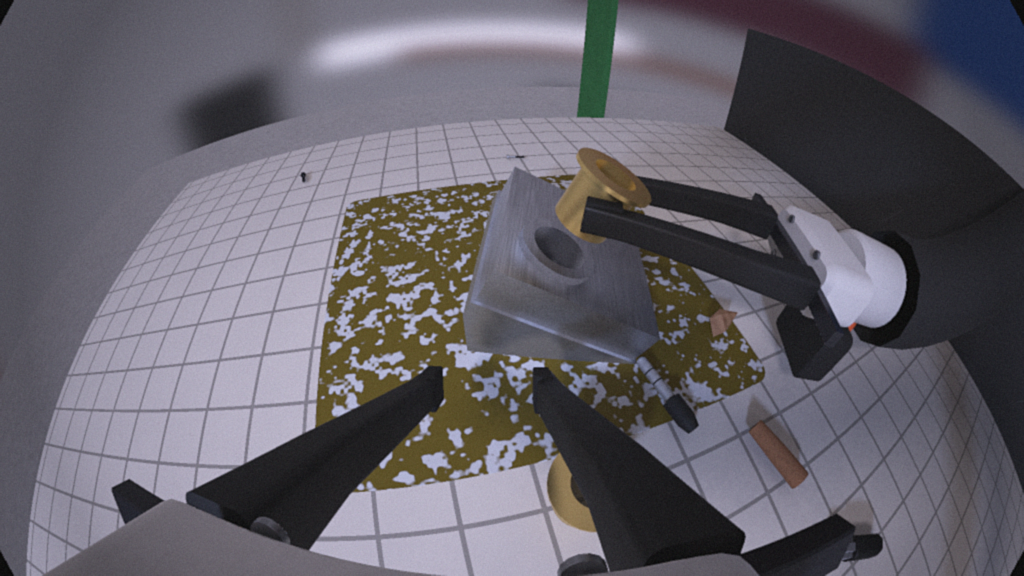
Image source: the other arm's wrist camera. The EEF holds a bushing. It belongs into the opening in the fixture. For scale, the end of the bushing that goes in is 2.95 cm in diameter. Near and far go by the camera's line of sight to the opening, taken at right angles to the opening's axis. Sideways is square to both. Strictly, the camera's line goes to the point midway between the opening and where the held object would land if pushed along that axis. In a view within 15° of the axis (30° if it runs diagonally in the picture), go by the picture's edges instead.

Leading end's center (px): [581, 221]
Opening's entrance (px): [559, 246]
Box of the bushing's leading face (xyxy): [555, 201, 606, 243]
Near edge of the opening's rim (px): [550, 259]
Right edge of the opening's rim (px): [583, 264]
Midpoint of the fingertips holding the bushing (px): [586, 195]
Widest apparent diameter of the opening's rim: 58 px
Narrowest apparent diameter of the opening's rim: 30 px
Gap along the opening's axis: 19.6 mm
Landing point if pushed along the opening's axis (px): [561, 248]
